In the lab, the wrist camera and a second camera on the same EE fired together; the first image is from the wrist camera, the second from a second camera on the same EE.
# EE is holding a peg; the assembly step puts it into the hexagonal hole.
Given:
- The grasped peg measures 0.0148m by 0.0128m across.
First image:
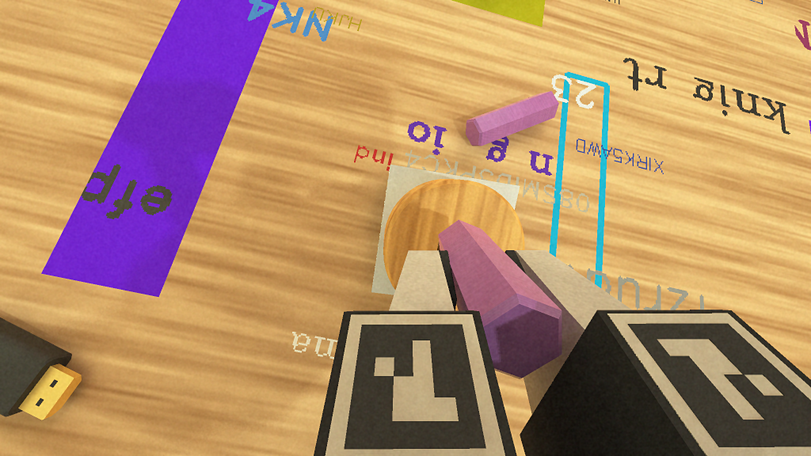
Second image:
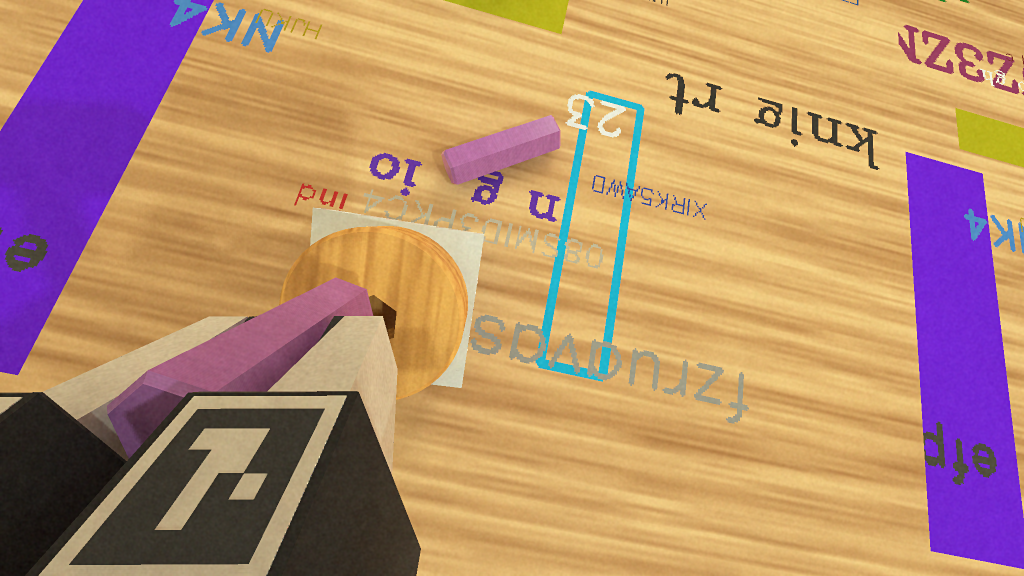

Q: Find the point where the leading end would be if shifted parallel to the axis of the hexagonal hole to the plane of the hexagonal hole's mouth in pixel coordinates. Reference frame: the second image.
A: (363, 295)
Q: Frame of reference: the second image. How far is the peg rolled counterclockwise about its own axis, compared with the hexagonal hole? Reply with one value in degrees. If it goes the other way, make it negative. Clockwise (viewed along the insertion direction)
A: 17
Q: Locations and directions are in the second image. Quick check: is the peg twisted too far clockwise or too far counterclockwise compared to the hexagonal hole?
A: counterclockwise
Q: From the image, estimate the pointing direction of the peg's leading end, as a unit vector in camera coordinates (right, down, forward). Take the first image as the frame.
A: [0.00, -0.25, 0.97]
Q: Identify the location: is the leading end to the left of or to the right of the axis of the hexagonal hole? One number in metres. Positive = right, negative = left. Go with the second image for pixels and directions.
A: -0.002
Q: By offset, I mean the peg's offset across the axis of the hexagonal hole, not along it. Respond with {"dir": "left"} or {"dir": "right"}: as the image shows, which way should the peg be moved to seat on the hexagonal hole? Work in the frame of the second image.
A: {"dir": "right"}
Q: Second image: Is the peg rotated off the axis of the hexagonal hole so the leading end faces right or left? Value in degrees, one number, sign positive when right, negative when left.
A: 4
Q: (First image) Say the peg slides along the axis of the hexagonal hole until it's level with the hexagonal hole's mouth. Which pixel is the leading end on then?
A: (451, 234)
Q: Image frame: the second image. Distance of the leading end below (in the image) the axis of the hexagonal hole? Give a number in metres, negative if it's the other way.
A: -0.007
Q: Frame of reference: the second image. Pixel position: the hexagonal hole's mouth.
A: (371, 321)
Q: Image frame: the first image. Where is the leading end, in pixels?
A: (460, 242)
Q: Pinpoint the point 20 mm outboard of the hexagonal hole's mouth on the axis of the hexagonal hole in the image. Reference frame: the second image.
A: (341, 346)
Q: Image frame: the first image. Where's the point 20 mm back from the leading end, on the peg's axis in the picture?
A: (476, 269)
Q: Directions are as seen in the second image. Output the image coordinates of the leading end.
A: (345, 306)
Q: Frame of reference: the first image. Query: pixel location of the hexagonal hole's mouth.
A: (455, 254)
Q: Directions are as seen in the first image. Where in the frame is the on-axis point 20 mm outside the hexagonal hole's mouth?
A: (472, 274)
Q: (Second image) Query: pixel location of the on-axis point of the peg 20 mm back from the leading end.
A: (296, 340)
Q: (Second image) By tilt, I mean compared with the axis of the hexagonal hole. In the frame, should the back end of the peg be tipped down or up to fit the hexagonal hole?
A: up
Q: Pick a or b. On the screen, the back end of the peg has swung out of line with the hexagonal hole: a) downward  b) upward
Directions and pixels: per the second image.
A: a
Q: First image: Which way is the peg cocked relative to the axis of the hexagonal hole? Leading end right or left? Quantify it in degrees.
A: 4° right
